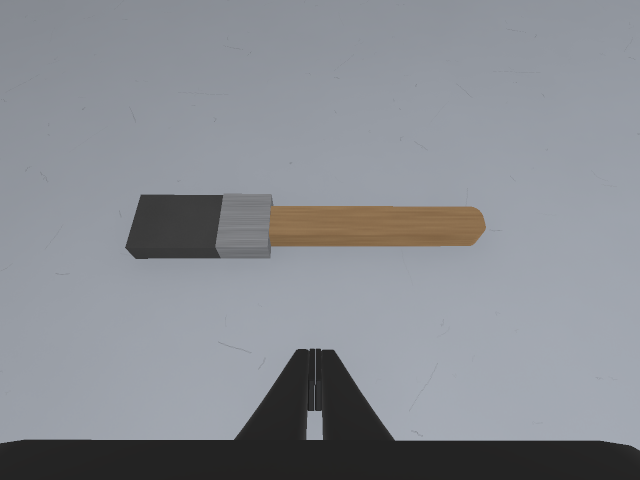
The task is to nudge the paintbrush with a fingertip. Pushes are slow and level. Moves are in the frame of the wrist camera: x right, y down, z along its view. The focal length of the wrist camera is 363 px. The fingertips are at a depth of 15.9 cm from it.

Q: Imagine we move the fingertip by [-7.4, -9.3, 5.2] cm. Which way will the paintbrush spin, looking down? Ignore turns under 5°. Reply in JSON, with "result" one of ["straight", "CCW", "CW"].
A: {"result": "CW"}

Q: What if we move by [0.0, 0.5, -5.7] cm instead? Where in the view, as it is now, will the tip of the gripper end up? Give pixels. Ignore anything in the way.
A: [311, 448]
